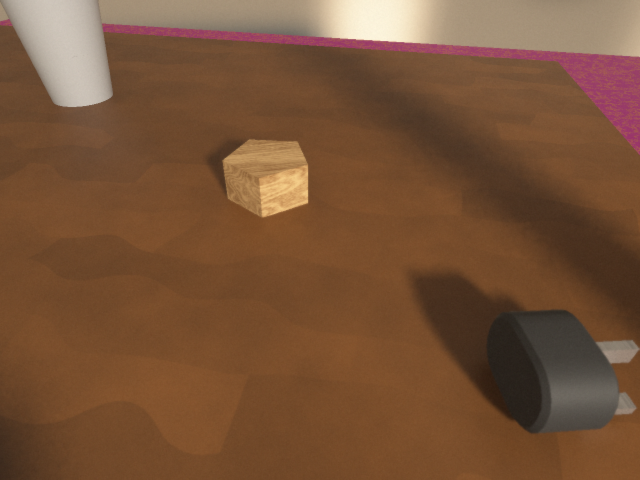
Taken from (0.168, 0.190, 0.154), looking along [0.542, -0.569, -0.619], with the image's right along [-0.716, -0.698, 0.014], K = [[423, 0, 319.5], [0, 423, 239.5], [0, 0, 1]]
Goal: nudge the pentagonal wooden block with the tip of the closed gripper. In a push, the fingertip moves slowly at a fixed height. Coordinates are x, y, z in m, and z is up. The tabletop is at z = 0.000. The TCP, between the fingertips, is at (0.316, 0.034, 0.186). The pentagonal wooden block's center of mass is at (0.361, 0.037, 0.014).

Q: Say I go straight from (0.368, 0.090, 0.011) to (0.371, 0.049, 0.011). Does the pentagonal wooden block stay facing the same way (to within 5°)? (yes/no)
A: no
